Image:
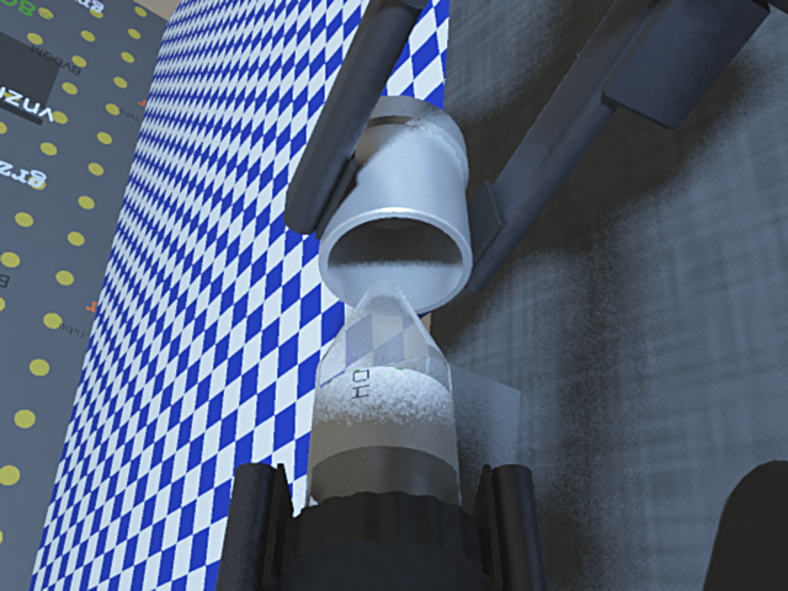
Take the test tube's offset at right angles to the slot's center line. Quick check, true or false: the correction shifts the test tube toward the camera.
True

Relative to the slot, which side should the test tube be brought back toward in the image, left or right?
Right

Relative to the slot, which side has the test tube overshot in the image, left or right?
Left

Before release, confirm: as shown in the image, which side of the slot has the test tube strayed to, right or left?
Left

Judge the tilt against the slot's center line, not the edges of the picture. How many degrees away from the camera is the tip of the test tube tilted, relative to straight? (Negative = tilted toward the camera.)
2°
